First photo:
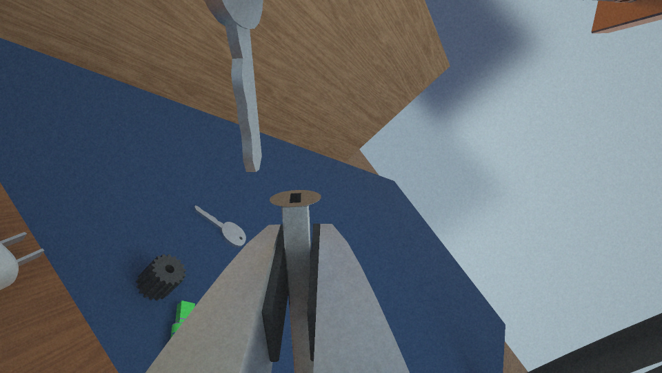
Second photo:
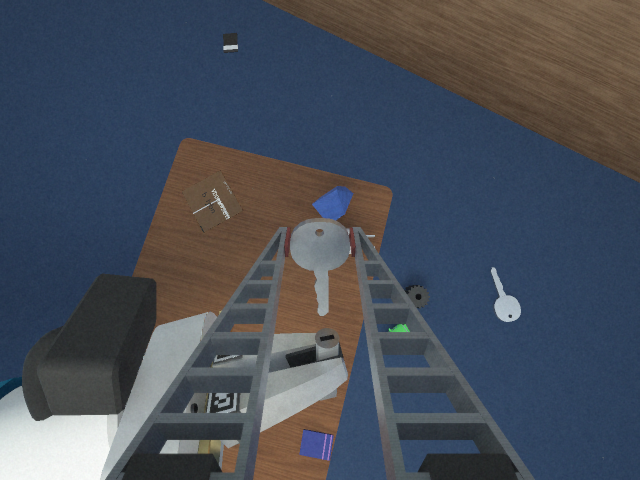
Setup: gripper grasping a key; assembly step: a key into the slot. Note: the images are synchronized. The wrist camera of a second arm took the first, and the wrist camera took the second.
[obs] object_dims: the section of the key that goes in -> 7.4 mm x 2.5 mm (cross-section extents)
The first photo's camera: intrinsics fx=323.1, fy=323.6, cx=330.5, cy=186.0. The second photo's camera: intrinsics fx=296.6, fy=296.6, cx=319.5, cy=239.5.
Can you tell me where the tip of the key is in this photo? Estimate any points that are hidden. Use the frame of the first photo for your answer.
(252, 170)
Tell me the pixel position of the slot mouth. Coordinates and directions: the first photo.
(295, 197)
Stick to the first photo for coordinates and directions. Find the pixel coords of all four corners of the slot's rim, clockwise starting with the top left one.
(290, 193), (301, 193), (300, 202), (289, 203)
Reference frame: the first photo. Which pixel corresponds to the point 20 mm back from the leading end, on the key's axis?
(244, 87)
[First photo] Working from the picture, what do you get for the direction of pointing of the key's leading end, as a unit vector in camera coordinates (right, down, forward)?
[0.03, 0.95, 0.31]
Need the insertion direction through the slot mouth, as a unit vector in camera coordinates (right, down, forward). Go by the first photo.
[0.03, 0.96, 0.29]
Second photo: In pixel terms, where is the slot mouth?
(327, 337)
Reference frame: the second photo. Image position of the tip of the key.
(321, 314)
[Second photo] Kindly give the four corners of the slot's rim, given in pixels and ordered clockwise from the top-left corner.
(319, 337), (333, 334), (334, 338), (320, 341)
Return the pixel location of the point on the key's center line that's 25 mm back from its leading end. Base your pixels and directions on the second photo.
(320, 280)
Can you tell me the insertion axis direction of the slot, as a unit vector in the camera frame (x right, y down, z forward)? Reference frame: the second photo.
[0.01, 0.83, 0.55]
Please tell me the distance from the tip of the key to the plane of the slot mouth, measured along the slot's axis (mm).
8 mm
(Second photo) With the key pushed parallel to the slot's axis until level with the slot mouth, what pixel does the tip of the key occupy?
(321, 323)
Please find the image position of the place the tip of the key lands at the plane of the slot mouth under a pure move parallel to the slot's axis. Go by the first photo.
(255, 200)
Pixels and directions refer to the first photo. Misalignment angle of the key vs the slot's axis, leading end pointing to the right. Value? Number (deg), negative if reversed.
0
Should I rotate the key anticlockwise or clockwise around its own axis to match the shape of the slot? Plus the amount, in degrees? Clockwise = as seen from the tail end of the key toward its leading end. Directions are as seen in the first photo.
anticlockwise, 13 deg
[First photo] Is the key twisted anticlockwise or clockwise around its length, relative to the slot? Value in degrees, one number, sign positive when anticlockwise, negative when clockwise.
-13
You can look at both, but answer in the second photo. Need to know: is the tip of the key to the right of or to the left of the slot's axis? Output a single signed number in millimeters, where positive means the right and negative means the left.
-3
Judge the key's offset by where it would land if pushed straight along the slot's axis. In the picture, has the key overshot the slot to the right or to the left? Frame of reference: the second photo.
It has overshot to the left.
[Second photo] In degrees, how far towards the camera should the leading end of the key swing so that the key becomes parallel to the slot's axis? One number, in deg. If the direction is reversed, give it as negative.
0
